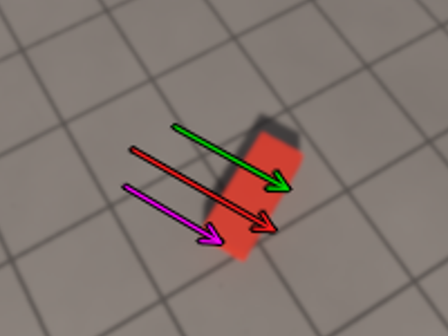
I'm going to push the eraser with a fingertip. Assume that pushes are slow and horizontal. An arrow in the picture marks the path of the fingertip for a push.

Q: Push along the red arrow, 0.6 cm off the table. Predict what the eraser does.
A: It slides, and turns counterclockwise by about 50° (seen from above).
